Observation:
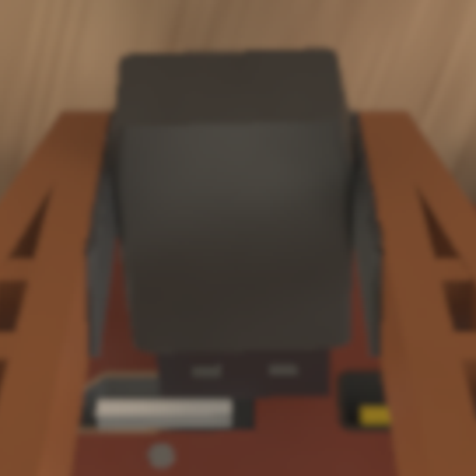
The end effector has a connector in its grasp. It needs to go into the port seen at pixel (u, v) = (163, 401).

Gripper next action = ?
Tilt the connector's back end 3.4° away from the viewer, pivoting on its tip. Move the connector 6.9 mm to the left. Then slide it straight in.
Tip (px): (246, 376)
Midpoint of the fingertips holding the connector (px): (234, 156)
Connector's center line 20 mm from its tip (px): (236, 226)
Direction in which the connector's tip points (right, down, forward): [0.04, 0.73, 0.68]
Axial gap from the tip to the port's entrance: 2.3 mm
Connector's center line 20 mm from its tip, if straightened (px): (244, 214)
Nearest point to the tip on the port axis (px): (162, 384)
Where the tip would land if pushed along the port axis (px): (246, 393)
